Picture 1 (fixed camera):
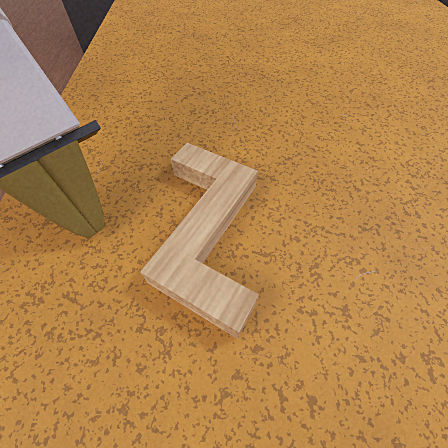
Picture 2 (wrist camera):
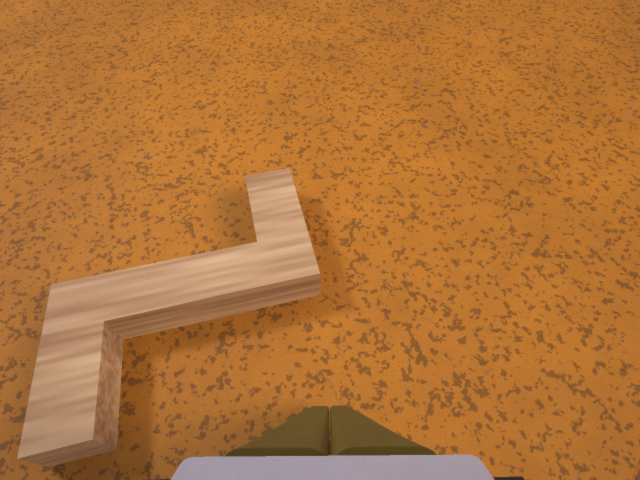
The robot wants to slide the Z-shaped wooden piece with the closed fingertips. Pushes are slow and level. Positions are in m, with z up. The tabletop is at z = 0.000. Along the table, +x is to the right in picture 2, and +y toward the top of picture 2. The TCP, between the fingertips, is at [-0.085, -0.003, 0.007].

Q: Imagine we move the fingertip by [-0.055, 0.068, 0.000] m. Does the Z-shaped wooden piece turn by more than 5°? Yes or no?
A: Yes

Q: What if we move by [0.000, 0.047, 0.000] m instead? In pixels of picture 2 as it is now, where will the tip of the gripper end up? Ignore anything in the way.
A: [328, 300]
